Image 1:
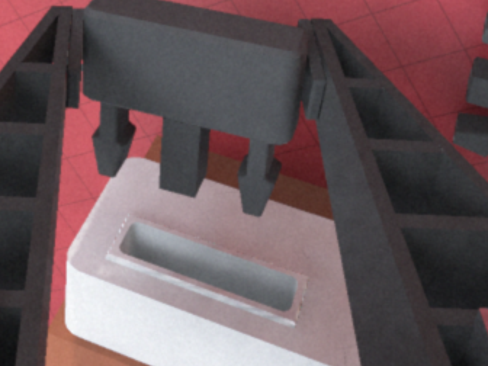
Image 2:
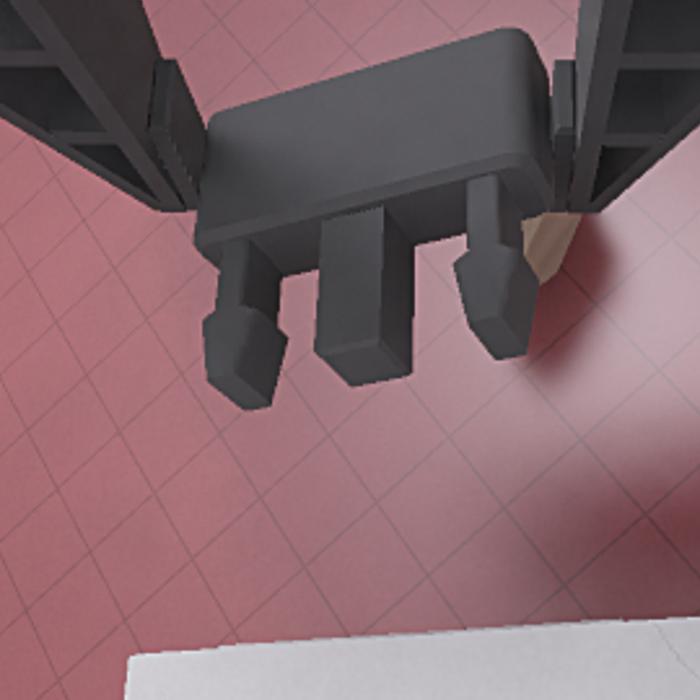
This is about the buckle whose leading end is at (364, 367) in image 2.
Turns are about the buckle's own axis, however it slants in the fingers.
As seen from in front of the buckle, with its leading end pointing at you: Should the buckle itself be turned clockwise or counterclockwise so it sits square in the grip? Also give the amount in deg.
Clockwise, 20.8°
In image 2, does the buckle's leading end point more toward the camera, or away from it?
Toward
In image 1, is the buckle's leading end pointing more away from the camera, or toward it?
Away
